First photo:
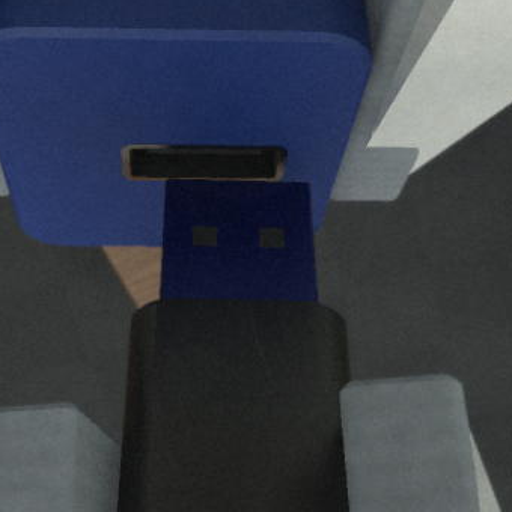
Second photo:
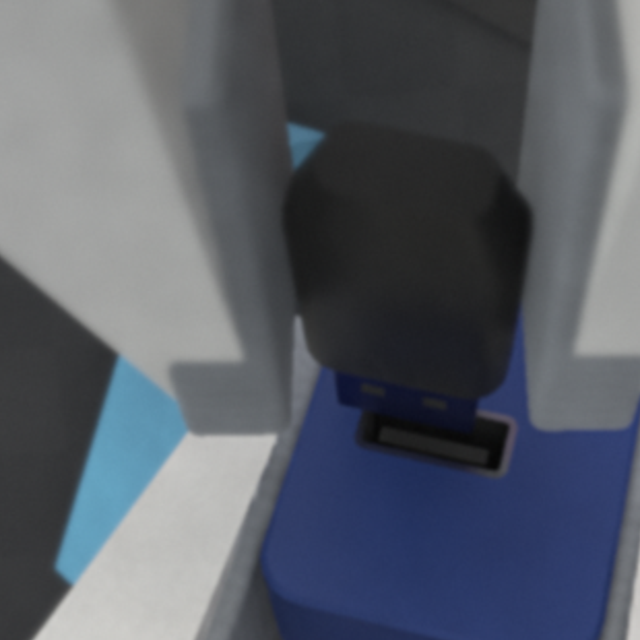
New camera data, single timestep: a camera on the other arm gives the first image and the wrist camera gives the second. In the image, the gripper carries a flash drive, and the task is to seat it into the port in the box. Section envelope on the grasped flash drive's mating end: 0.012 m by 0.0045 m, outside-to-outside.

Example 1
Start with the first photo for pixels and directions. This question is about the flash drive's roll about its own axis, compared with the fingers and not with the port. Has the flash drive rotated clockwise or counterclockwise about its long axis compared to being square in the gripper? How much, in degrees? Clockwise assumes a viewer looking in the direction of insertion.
clockwise, 14 deg

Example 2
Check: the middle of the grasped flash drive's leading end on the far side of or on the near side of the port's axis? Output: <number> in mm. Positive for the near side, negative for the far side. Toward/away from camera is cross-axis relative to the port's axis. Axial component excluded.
-2.1

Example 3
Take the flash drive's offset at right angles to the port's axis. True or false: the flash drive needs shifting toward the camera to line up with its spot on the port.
True

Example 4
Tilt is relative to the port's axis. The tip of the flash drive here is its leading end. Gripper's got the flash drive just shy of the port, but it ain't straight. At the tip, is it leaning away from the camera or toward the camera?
Away

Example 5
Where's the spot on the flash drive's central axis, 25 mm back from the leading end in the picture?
(238, 496)

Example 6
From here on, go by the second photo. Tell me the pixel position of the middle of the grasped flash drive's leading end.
(410, 396)

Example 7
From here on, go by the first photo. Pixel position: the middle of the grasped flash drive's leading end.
(236, 194)

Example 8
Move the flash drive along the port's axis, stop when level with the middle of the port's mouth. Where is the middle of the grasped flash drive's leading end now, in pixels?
(236, 175)

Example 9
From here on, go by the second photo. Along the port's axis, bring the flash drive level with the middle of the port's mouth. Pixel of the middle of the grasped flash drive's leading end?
(410, 405)

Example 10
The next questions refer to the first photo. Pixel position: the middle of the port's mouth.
(203, 163)

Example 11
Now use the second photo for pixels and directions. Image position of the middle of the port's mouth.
(436, 432)

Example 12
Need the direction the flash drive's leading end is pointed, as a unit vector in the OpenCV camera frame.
[-0.02, 0.43, 0.90]

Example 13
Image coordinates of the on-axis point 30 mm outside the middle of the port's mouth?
(443, 232)

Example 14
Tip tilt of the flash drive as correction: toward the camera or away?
As correction, the tip should be tilted 8° toward the camera.
